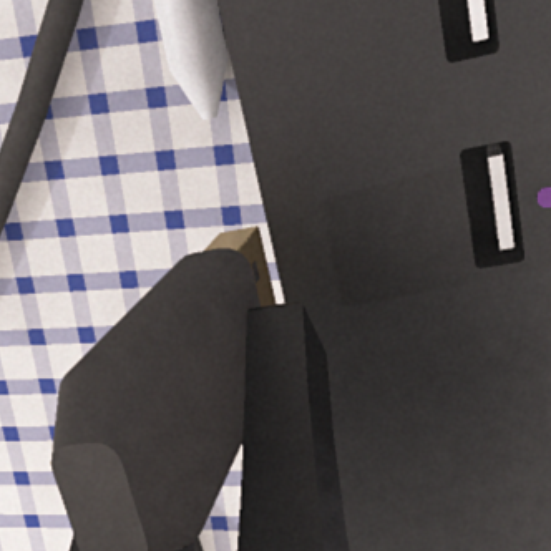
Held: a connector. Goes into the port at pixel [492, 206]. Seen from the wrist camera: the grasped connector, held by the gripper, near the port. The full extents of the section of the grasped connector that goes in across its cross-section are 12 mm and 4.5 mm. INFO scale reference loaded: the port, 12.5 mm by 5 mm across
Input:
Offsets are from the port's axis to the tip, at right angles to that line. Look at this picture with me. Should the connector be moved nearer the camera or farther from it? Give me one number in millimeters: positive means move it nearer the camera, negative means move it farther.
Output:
+14 mm

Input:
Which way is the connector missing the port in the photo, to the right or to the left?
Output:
It's missing it to the left.

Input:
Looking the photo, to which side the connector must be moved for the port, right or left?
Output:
Right

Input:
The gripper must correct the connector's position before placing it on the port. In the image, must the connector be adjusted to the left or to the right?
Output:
To the right
